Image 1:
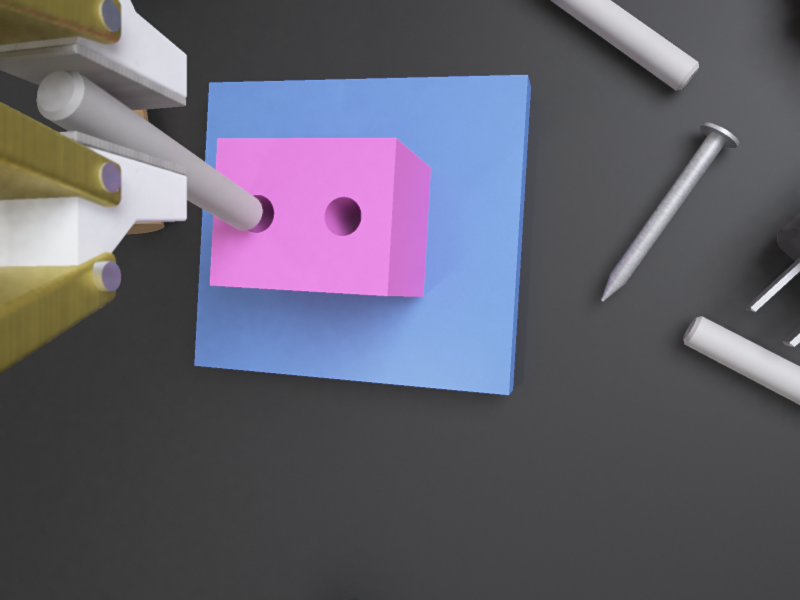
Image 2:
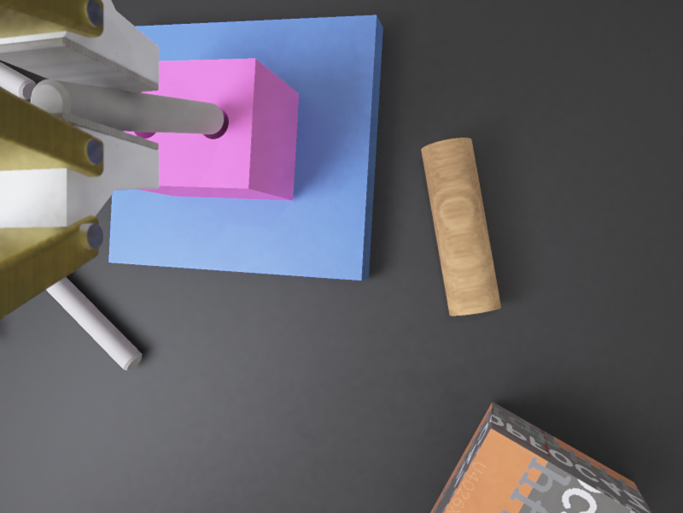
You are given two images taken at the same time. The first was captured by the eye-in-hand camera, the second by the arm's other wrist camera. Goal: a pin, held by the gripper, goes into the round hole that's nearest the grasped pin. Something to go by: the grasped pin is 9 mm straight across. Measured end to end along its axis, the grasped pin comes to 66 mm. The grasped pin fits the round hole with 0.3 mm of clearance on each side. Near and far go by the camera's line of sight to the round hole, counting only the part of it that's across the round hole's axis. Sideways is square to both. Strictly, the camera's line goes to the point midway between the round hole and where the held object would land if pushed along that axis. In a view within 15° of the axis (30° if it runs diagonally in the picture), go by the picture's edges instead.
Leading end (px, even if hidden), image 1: [247, 214]
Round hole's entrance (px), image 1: [256, 213]
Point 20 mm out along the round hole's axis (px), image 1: [216, 203]
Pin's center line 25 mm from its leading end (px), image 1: [194, 179]
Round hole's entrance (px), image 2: [213, 123]
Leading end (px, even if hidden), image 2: [211, 118]
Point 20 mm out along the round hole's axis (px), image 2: [178, 106]
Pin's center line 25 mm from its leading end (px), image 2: [165, 114]
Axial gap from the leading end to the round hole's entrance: 3 mm
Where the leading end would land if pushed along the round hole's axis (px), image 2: [216, 121]
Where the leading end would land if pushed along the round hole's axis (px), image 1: [253, 215]
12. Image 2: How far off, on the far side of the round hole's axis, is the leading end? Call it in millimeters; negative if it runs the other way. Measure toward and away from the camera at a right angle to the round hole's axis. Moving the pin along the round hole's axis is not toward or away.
-1
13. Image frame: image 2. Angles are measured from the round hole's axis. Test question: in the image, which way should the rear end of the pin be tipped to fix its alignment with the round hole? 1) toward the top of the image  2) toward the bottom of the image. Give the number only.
1
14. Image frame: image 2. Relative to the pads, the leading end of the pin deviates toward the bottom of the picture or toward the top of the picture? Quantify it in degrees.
10.3° up
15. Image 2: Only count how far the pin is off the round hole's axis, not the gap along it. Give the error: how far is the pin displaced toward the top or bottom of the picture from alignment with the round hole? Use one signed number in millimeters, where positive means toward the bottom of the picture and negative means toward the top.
-1 mm
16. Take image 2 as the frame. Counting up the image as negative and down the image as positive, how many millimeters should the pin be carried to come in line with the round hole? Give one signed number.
+1 mm
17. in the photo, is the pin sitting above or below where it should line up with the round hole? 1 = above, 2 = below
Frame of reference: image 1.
2
